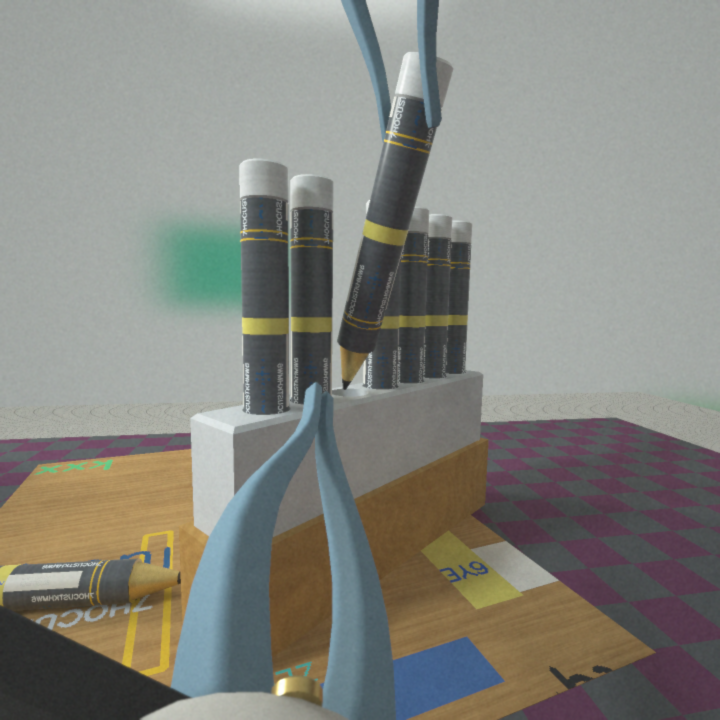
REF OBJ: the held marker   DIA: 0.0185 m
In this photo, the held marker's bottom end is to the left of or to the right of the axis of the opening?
left
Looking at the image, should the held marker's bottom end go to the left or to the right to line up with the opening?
right
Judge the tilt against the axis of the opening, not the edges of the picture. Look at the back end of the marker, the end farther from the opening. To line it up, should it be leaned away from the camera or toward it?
Away
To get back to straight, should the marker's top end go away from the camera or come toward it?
Away
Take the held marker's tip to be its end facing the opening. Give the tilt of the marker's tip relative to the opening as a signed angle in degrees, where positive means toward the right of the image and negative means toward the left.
-12°
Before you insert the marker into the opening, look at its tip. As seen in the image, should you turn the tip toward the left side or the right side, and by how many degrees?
The right side, 12 degrees
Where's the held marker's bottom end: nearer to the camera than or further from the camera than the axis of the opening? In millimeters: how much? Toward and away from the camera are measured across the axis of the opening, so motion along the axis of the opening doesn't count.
Unclear from this view: somewhere between 9.0 mm nearer and 2.0 mm further. I'd look again from closer, or from another side.
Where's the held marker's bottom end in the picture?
(344,389)
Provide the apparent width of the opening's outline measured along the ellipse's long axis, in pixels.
39 px
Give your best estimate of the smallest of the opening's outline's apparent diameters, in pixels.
8 px
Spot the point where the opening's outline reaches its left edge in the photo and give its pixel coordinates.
(329,392)
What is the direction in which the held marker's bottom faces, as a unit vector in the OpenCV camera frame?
[-0.23, 0.87, 0.44]
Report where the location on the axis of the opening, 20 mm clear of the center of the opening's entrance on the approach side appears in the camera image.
(349,352)
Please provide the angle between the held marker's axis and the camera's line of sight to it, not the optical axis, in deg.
60°
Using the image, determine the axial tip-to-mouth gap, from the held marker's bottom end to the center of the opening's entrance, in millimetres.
1.6 mm
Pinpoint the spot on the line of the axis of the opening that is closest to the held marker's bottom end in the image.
(349,389)
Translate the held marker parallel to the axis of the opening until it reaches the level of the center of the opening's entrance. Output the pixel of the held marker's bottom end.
(344,392)
